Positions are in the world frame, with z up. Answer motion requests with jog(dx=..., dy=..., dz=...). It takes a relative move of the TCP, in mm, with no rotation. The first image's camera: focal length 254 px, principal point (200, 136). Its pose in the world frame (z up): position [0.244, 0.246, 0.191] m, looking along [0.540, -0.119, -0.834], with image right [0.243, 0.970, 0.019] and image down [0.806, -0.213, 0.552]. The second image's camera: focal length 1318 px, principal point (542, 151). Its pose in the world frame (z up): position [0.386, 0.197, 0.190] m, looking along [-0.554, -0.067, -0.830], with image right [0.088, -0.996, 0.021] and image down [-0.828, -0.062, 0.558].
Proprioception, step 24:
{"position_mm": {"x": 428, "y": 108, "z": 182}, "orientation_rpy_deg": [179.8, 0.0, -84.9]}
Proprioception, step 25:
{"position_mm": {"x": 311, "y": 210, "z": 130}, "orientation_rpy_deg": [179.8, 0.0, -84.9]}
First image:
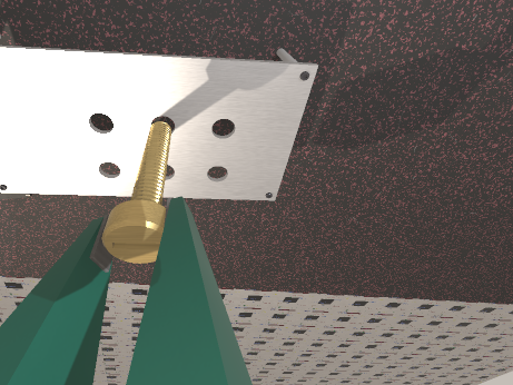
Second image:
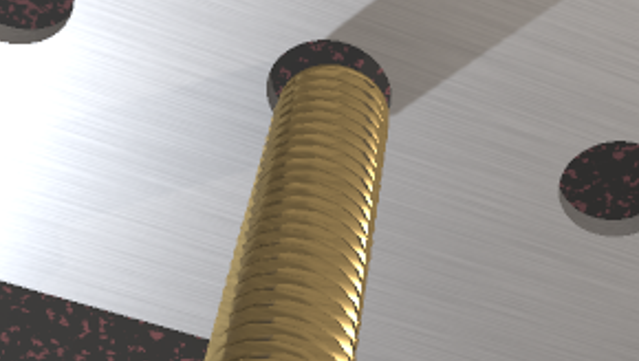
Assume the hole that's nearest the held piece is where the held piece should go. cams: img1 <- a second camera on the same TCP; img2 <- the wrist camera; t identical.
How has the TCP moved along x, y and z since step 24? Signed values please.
{"x": -117, "y": 102, "z": -52}
